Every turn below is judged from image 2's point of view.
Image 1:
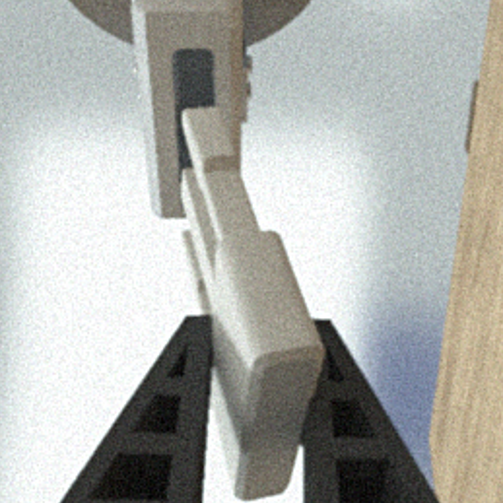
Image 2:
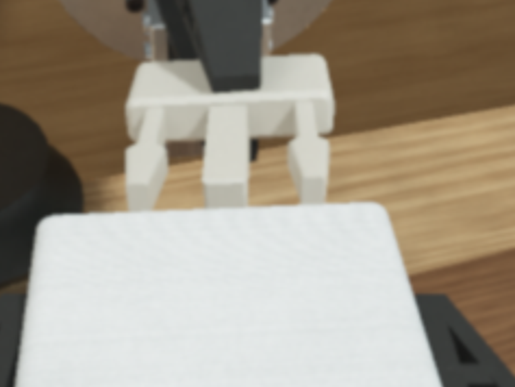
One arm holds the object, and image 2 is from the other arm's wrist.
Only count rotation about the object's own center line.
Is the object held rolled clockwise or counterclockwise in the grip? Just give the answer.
counterclockwise

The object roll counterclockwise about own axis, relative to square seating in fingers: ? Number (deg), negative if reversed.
4.2
